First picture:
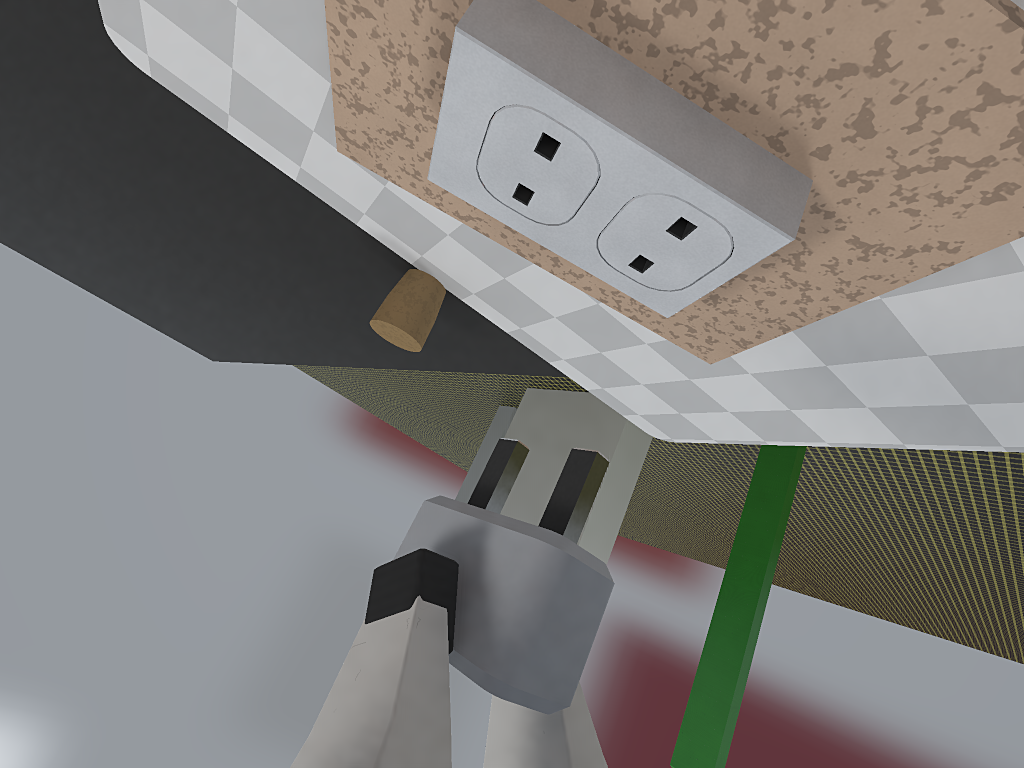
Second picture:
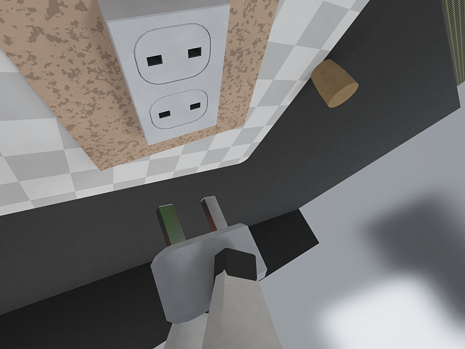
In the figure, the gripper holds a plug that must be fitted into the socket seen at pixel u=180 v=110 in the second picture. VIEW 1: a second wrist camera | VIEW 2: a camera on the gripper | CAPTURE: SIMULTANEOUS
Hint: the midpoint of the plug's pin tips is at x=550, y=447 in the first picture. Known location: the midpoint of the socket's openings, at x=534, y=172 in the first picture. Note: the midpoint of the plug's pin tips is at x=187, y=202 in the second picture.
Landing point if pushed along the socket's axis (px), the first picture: x=664, y=179

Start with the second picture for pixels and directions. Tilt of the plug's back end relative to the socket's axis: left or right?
Left
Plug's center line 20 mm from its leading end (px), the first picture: x=508, y=540
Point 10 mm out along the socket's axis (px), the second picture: x=185, y=121
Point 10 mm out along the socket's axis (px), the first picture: x=519, y=199

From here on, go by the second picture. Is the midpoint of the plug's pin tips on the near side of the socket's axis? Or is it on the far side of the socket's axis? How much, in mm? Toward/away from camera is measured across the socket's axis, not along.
32.8 mm to the near side

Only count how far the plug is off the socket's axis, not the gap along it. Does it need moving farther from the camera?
Yes.
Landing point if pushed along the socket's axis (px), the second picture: x=137, y=84

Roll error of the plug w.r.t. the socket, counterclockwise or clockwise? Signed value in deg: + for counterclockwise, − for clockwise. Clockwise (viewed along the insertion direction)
-27

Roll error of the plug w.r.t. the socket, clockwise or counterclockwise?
Clockwise

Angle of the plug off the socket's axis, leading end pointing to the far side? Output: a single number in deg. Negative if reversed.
-1

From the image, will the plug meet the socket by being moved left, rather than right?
No

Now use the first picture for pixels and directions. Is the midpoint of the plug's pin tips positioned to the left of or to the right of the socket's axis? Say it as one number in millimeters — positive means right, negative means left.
31.6

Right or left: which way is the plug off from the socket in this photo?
It's off to the right.

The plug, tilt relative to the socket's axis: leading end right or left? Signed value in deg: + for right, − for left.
1

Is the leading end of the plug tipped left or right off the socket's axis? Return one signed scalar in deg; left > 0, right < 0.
-1
